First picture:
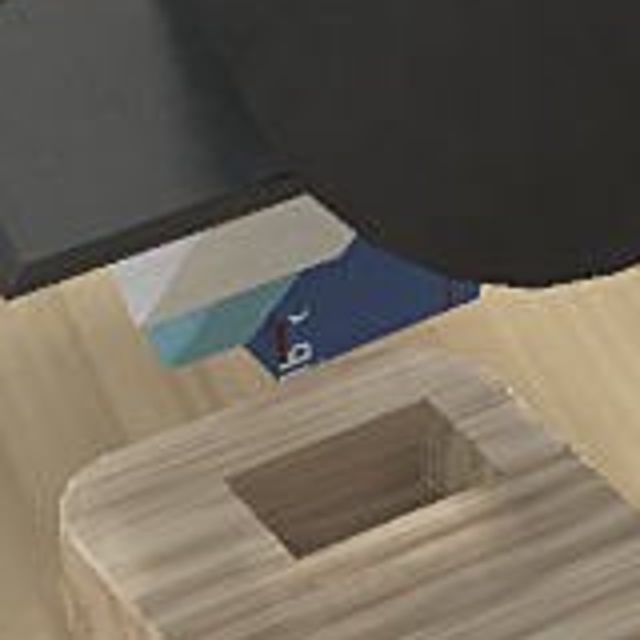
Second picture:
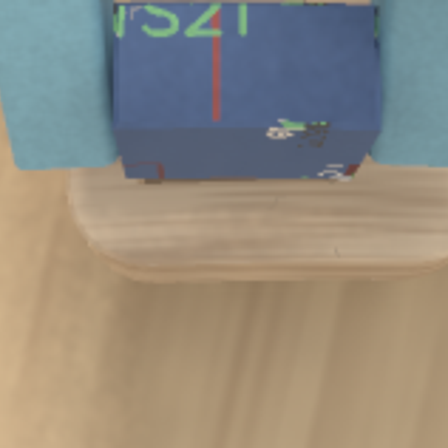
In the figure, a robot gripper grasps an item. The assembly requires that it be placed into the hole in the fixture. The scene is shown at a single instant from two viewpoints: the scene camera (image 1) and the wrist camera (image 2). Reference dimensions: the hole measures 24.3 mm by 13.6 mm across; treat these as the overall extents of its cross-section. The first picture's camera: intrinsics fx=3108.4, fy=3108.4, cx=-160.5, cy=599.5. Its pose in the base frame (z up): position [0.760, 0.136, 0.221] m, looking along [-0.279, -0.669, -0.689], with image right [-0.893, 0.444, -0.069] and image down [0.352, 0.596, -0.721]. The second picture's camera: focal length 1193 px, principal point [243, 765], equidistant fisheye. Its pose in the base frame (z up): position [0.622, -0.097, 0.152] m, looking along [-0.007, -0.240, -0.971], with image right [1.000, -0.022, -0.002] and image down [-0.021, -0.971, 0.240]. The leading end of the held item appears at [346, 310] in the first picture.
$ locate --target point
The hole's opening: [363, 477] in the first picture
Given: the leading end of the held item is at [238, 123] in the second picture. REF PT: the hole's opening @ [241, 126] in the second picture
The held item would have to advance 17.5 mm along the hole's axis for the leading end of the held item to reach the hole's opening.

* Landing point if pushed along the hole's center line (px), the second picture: [239, 166]
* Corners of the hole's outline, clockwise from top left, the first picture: [222, 479], [427, 398], [505, 474], [296, 560]
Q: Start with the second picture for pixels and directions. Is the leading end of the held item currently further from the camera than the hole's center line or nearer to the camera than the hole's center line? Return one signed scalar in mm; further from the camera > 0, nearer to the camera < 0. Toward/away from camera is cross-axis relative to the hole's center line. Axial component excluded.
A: -5.0
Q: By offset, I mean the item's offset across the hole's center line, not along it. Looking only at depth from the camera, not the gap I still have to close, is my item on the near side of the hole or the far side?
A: It's on the near side.
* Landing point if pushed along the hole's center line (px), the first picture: [338, 447]
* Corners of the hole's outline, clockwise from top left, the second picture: [135, 77], [344, 72], [348, 180], [137, 184]
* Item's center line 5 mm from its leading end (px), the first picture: [345, 269]
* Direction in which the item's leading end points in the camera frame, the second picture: [-0.04, -0.27, 0.96]
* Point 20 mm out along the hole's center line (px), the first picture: [373, 319]
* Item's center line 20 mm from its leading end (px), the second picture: [247, 65]
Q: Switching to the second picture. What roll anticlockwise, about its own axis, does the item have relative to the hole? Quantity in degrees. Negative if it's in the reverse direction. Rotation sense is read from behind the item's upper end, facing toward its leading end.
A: -1
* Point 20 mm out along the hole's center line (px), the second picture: [241, 71]
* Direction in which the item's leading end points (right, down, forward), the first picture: [0.12, 0.72, 0.68]
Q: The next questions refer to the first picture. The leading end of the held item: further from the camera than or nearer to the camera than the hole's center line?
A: Further
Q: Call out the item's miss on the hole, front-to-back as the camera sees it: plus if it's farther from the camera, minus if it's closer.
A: +4.3 mm
